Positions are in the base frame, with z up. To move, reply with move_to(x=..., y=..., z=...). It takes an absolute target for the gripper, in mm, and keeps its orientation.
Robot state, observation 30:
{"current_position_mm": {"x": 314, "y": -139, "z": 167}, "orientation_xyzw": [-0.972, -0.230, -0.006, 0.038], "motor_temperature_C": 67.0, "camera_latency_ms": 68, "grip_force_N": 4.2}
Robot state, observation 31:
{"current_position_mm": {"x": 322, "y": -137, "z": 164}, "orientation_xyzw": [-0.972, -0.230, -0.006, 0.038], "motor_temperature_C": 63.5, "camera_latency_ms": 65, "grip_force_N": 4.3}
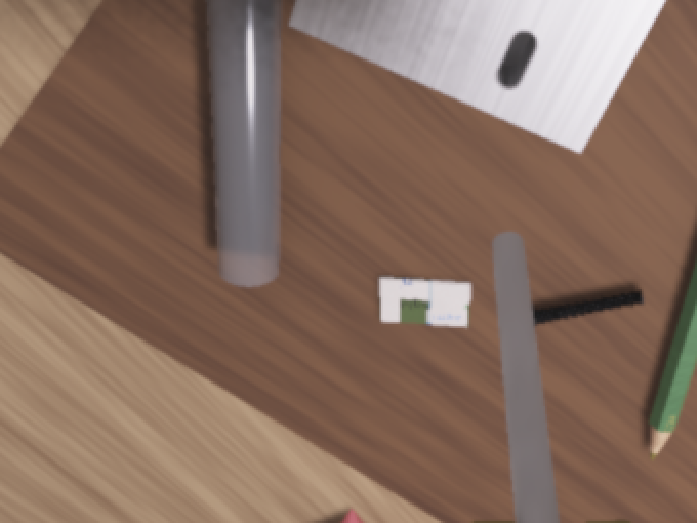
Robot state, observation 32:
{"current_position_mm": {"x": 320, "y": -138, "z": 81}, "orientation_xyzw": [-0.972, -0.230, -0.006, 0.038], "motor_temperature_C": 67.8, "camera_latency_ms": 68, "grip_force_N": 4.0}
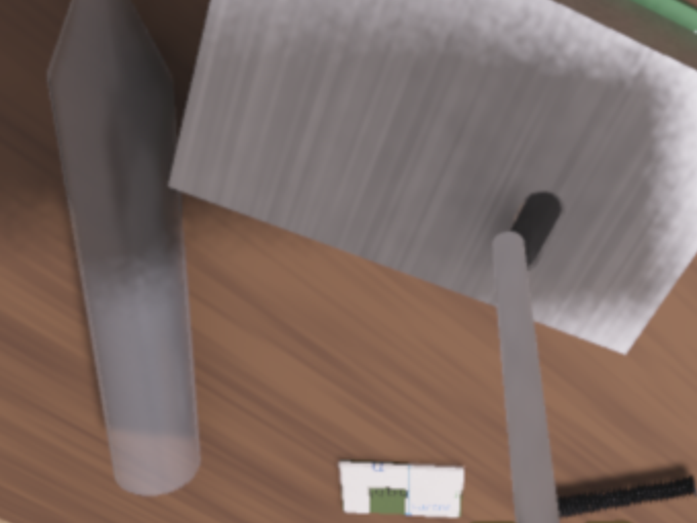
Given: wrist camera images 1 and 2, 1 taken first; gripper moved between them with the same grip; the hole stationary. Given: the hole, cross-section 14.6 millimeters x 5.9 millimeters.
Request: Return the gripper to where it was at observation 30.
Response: move_to(x=314, y=-139, z=167)
